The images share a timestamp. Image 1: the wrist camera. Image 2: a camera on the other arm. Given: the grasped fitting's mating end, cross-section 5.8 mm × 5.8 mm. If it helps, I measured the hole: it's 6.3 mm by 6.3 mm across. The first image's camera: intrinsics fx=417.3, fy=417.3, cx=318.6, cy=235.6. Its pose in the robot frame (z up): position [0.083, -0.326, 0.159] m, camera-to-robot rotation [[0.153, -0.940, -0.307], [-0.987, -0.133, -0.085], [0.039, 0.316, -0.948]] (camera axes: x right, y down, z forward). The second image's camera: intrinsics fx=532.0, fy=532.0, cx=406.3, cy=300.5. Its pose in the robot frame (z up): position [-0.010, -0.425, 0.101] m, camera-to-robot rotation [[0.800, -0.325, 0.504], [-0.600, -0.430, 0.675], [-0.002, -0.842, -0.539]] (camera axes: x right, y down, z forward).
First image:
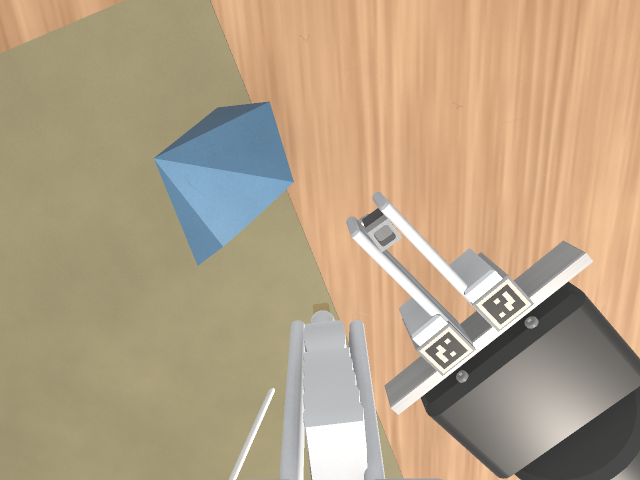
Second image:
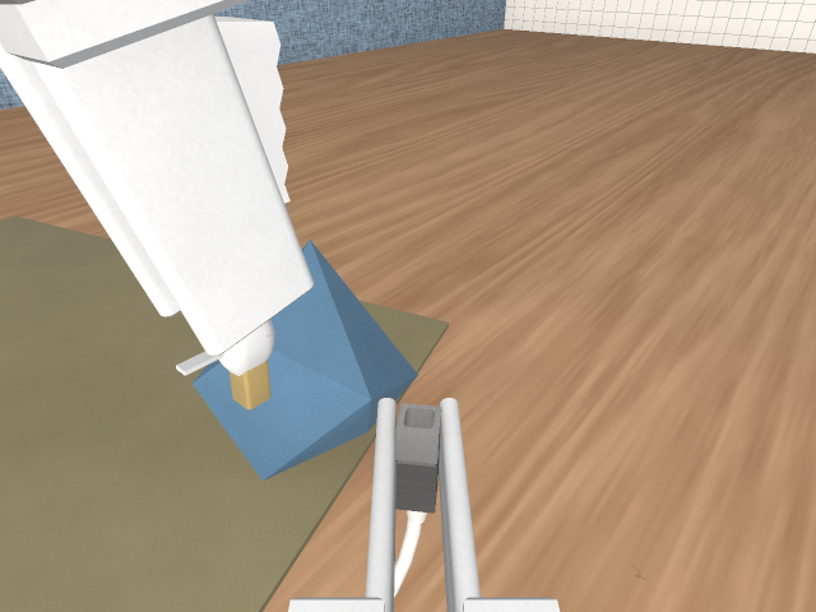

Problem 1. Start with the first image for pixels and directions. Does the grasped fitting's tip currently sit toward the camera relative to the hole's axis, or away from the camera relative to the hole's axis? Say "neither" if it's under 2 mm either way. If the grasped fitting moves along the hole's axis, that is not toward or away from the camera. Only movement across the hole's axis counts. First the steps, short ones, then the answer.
The first image: tip at (321, 310), hole at (384, 235)
The second image: tip at (252, 397), hole at (419, 418)
Let g be the gap along the axis, d the offset away from the first image's camera, and s the offset to the right in the first image
s ≈ -27.0 mm
In the first image it looks 12.5 mm out along the axis: 0.28 g + 0.91 d + 0.31 s = 12.5
In the second image it looks 2.9 mm out along the axis: 0.77 g - 0.55 d - 0.33 s = 2.9
Solving: g = 7.0 mm, d = 20.8 mm
Answer: Away
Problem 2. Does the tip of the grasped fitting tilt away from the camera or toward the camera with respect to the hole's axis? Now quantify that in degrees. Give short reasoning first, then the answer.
If it were straight, the grasped fitting would be seen about 24° from end-on
It's seen about 25° from end-on
Its tail end leans 25 - 24 = 1° away from the camera, so its tip points toward the camera
Answer: Toward, 1 degree
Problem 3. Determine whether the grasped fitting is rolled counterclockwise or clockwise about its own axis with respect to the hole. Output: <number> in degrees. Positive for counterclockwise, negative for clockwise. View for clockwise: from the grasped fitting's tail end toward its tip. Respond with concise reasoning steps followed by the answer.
Across its tip, its midline runs from (313, 311) to (329, 309)
Matched to the hole, that would run from (314, 315) to (328, 306)
So it's rolled about 31° clockwise
Answer: -31
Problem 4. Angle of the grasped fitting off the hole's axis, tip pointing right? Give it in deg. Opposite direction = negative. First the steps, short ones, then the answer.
Tip at (321, 310)
50 mm back along its center line: (331, 399)
If it were straight, that would be at (319, 398)
The difference has a component of 11.5 px right
At about 4.18 px/mm, that's 11.5 / 4.18 = 2.8 mm
Its tail end leans asin(2.8 / 50) = 3° that way, so its tip points left
Answer: -3
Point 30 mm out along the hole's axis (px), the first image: (399, 261)
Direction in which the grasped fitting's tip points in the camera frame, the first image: [-0.04, -0.25, 0.97]
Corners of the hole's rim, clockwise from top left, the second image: (406, 407), (435, 409), (432, 429), (402, 426)
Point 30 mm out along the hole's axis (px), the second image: (422, 291)
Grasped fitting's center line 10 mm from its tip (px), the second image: (247, 357)
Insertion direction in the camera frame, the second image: [-0.01, 0.89, 0.46]
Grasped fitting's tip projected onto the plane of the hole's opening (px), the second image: (256, 425)
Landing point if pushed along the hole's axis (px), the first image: (321, 302)
